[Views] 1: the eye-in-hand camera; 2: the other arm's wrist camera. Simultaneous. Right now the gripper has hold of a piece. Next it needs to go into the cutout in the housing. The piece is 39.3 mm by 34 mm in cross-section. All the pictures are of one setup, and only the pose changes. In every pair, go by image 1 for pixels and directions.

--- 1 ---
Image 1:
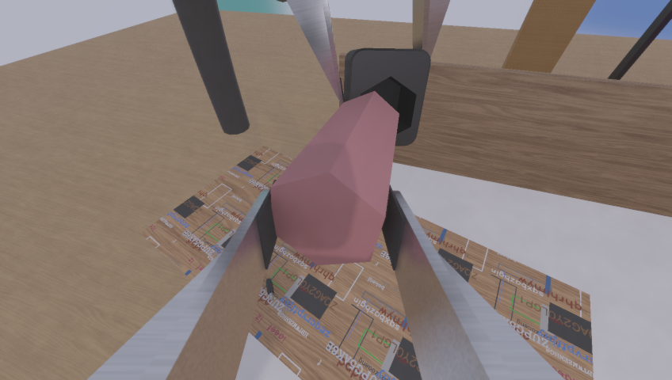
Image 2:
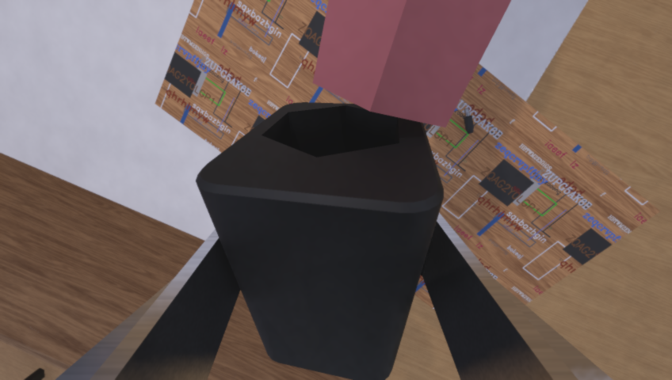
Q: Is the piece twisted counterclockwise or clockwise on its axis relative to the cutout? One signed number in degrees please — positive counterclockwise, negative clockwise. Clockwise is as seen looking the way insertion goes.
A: -6.8

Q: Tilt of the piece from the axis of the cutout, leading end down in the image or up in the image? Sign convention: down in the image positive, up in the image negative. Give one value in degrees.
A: -4.8

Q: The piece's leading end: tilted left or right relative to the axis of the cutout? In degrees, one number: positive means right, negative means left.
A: 15.0

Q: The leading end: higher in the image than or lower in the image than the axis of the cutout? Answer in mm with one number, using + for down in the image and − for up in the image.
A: 7

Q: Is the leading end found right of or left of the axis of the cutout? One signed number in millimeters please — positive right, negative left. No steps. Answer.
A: -12

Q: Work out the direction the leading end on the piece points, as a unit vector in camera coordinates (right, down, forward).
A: [0.26, -0.55, 0.79]

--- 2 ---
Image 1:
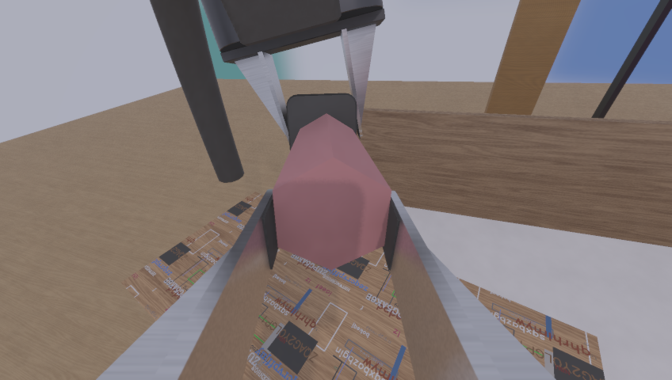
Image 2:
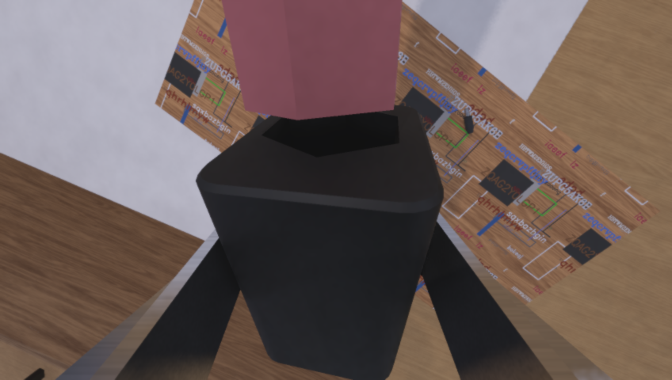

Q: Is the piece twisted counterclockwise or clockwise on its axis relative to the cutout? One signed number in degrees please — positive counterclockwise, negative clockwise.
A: -2.4

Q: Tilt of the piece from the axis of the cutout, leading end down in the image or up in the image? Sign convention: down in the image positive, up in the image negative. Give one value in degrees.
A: -5.9

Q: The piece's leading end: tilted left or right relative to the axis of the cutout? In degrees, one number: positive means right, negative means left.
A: -2.8

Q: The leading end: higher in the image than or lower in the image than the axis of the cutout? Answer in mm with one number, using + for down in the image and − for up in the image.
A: -2

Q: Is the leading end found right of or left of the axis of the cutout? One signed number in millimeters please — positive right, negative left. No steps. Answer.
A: 2

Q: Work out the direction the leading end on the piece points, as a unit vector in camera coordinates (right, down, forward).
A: [-0.05, -0.42, 0.91]

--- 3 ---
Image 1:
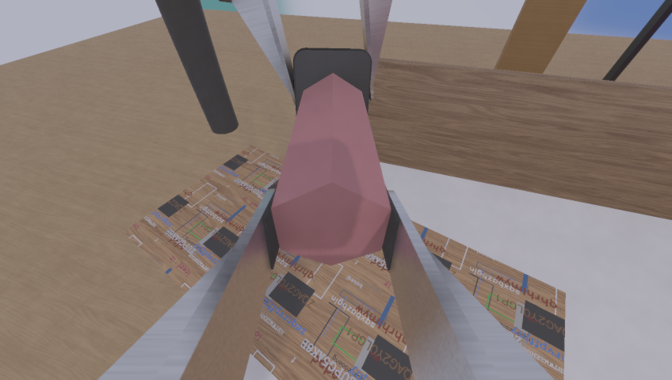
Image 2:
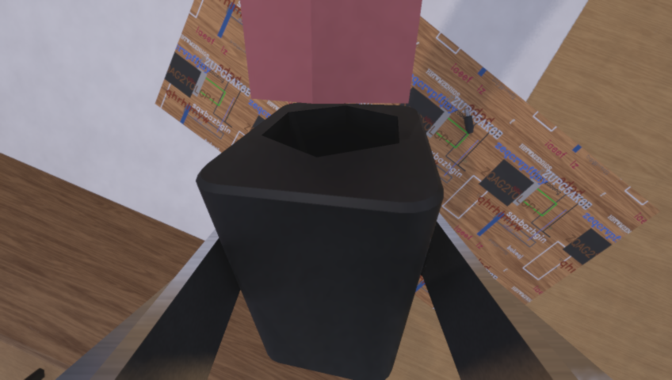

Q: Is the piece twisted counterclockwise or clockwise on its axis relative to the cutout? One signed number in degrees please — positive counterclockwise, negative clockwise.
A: 0.0

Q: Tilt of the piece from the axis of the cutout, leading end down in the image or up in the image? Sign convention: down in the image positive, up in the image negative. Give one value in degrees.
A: -11.5

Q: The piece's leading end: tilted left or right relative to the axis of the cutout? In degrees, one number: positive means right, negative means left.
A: 0.2

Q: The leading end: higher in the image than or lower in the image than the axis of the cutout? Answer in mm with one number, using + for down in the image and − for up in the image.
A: -3

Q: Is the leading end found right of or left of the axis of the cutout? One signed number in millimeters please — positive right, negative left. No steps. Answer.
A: 0

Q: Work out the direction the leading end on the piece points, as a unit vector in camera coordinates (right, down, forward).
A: [0.00, -0.66, 0.75]

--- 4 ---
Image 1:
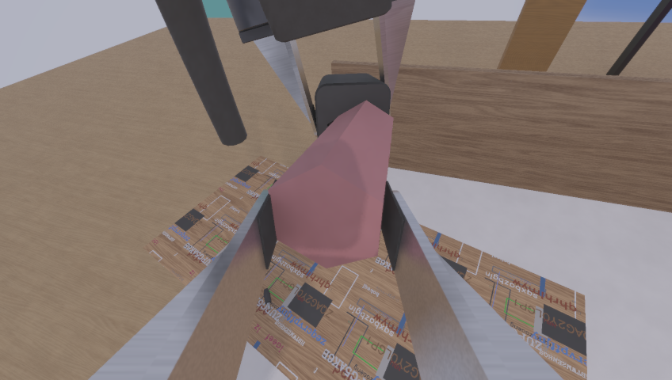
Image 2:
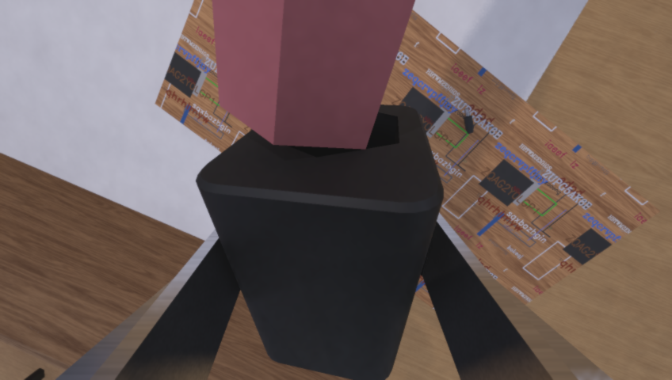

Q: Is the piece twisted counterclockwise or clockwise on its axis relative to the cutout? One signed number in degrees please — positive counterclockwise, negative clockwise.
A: -0.7

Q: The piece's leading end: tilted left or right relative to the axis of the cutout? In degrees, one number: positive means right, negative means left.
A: 13.3

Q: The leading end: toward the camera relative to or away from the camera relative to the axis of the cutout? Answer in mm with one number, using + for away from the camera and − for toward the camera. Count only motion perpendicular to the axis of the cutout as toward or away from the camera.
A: -3

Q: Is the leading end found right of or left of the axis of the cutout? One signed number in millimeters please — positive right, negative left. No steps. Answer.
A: 8

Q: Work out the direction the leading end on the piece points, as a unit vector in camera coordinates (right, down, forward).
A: [0.24, -0.50, 0.83]
